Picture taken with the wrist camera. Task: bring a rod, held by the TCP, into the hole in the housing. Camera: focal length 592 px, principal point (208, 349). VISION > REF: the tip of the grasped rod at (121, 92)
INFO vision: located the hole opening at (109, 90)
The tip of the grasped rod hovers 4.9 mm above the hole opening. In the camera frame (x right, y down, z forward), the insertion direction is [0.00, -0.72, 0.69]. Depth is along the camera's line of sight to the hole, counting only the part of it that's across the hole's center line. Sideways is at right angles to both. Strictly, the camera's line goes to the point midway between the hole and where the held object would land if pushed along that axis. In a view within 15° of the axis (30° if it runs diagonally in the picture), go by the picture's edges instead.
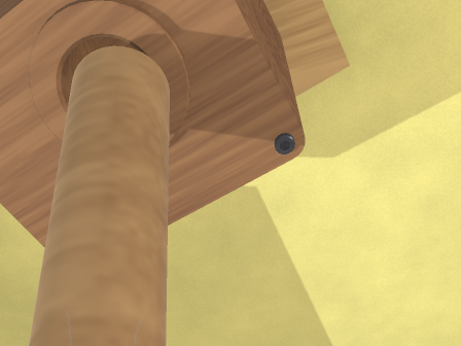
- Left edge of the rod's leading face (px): (72, 78)
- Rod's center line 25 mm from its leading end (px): (115, 163)
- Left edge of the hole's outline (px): (61, 72)
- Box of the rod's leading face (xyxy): [72, 46, 169, 133]
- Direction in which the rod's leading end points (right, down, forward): [-0.03, -0.84, 0.54]
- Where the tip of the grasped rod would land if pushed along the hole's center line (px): (123, 84)
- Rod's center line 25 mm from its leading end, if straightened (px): (109, 143)

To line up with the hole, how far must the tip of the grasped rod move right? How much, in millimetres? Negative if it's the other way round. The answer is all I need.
-2.8

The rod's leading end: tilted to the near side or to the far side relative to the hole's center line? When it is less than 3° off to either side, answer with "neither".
Near side

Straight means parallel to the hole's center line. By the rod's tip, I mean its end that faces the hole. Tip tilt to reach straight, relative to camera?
10° away from the camera.

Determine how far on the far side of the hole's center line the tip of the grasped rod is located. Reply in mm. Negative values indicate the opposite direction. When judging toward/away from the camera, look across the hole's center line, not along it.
-2.6

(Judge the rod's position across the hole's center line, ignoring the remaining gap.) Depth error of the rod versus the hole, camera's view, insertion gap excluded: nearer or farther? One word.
nearer
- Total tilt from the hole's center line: 11°
